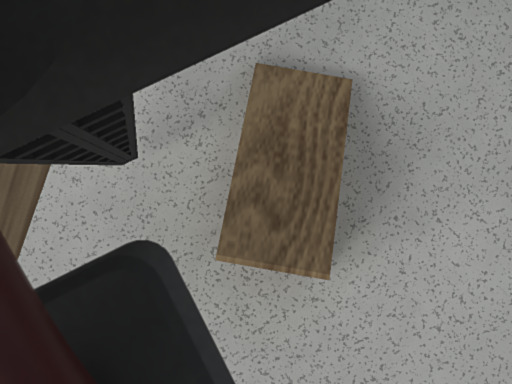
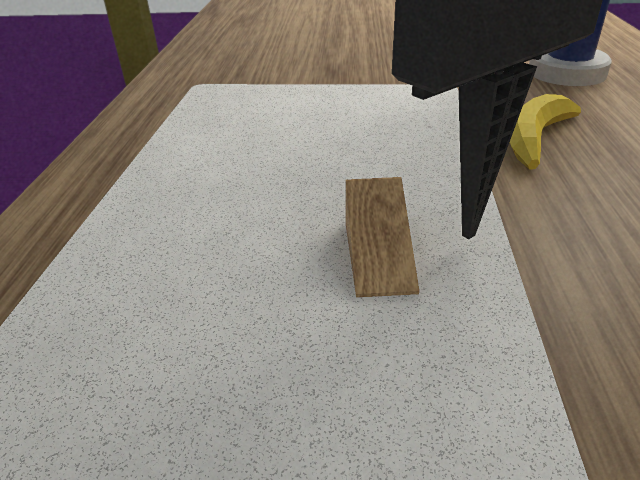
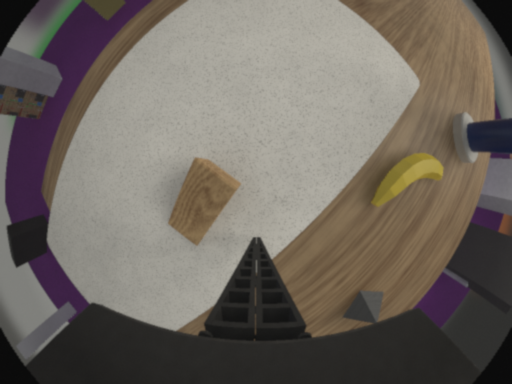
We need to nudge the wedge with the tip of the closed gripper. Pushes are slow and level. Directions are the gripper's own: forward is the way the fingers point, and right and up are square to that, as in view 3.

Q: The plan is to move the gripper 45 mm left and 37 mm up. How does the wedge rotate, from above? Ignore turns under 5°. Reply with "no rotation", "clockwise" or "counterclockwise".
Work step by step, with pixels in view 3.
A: The push goes from (256, 239) to (208, 200).
In view 3, it goes mostly left.
The center of mass is at (204, 197).
The push's line passes through the center of mass.
Pushing left, through the center of mass, slides it with almost no turn.
Answer: no rotation
